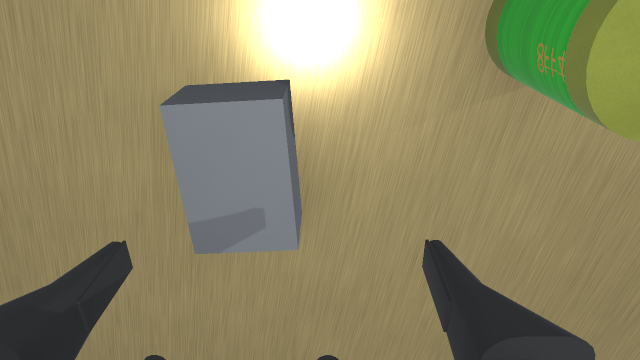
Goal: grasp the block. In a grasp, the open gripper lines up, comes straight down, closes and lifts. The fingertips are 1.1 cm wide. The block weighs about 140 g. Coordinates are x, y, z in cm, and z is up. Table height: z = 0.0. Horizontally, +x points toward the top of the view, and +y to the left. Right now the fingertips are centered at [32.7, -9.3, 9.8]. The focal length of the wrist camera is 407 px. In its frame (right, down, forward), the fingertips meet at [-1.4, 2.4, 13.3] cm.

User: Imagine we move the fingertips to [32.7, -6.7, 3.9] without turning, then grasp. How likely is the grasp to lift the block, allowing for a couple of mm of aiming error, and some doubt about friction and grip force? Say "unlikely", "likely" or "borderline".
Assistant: unlikely

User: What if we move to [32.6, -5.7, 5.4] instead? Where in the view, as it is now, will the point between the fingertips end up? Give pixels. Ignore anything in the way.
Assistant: [204, 193]

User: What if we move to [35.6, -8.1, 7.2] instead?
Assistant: [246, 142]

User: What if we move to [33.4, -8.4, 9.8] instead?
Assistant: [247, 237]

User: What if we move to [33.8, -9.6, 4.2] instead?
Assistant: [295, 156]

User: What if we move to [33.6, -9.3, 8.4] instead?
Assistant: [278, 209]

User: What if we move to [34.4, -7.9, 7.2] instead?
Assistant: [243, 171]

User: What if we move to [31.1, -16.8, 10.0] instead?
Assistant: [499, 297]
